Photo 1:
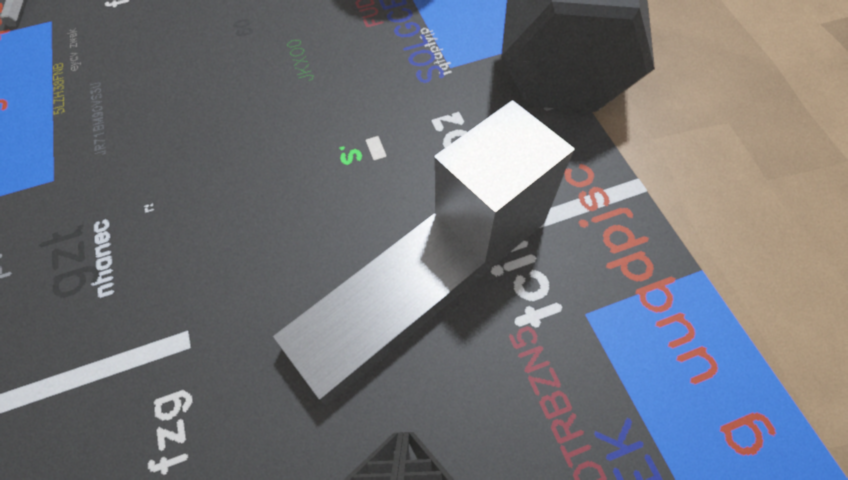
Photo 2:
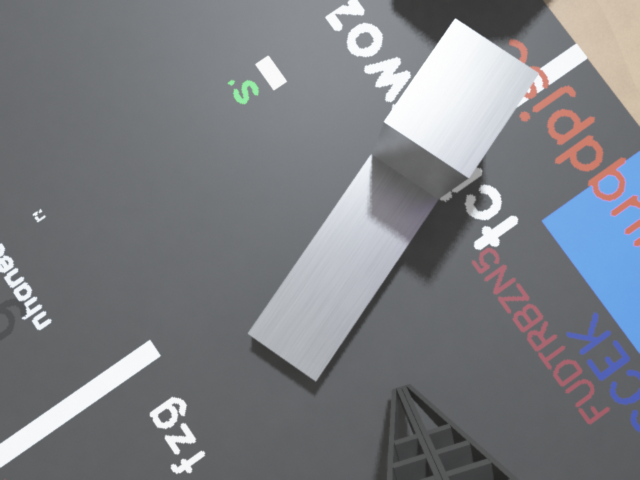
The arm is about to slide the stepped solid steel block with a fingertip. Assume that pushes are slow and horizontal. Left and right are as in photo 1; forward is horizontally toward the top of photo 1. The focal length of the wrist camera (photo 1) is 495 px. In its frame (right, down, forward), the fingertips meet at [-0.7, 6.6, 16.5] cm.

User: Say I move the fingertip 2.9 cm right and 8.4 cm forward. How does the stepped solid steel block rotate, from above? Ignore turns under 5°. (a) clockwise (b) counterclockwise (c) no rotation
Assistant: c

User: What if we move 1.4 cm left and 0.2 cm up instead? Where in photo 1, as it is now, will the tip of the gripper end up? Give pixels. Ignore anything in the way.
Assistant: [360, 437]

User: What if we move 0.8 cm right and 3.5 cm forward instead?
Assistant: [428, 334]

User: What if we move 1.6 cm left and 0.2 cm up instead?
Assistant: [355, 437]
